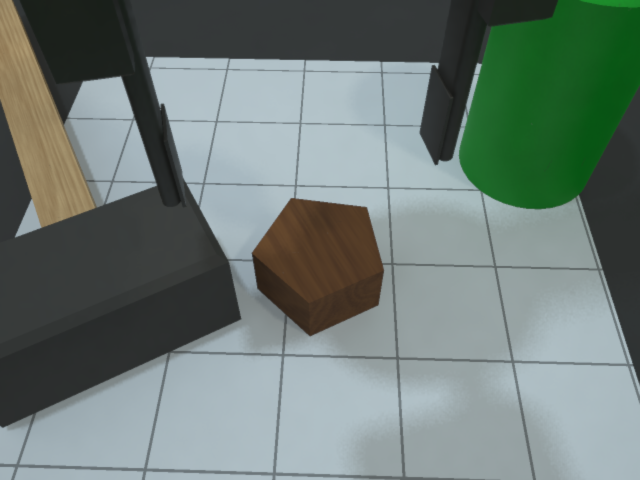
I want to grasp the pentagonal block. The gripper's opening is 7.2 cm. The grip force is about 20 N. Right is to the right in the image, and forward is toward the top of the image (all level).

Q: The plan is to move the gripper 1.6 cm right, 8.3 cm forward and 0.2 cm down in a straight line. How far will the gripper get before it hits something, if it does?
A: All the way
